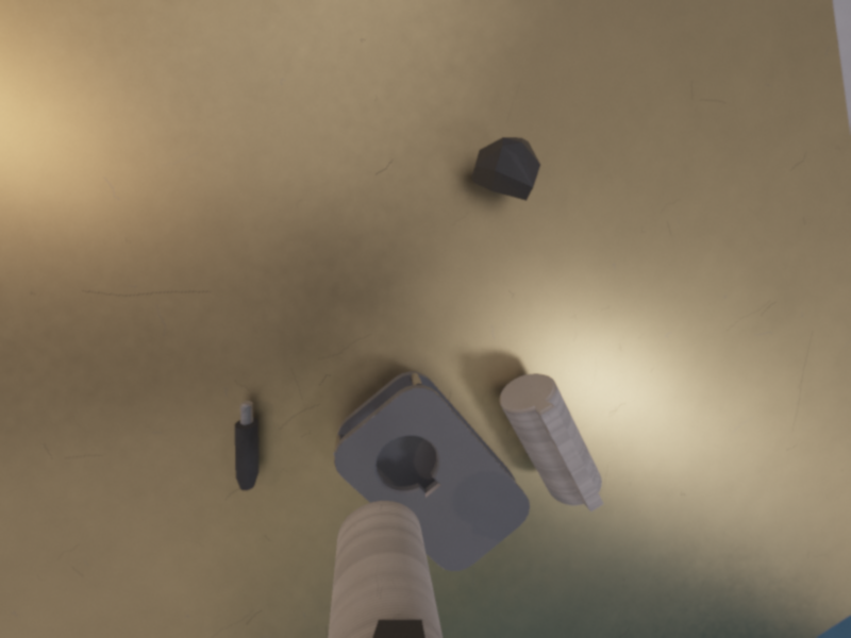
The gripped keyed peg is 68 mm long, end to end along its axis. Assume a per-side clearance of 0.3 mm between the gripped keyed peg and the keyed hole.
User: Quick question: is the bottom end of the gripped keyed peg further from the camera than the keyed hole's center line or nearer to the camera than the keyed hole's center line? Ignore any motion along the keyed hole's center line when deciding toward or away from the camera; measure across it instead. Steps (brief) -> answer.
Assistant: Tip at [379, 533], keyed hole at [407, 465]
Gap along the axis ≈ 38.7 mm
Pushed straight in, it lands at [375, 465]
Its miss has a component of 5.6 px nearer to the camera
Scale that way ≈ 1.78 px/mm
Offset = 5.6 / 1.78 = 3.1 mm
=> nearer

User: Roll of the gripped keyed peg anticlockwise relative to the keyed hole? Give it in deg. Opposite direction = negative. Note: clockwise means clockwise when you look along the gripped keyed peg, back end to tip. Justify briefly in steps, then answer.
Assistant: Across its tip, its midline runs from [341, 538] to [416, 529]
Matched to the keyed hole, that would run from [350, 557] to [408, 510]
So it's rolled about 40° clockwise
=> -40

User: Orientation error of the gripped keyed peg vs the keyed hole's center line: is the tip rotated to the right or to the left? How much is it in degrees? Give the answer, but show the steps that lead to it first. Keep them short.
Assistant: Tip at [379, 533]
20 mm back along its center line: [382, 589]
If it were straight, that would be at [382, 589]
The difference has a component of 0.2 px to the left
At about 3.31 px/mm, that's 0.2 / 3.31 = 0.1 mm
Its back end leans asin(0.1 / 20) = 0° that way
=> 0°

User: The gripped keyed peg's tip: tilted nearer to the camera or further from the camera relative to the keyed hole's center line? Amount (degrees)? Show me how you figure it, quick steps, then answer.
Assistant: Tip at [379, 533]
20 mm back along its center line: [382, 589]
If it were straight, that would be at [382, 589]
The difference has a component of 0.0 px further from the camera
At about 2.56 px/mm, that's 0.0 / 2.56 = 0.0 mm
Its back end leans asin(0.0 / 20) = 0° that way
=> 0°
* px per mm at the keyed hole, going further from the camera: 1.8
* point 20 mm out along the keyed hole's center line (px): [413, 495]
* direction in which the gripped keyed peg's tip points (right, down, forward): [-0.15, -0.20, 0.97]
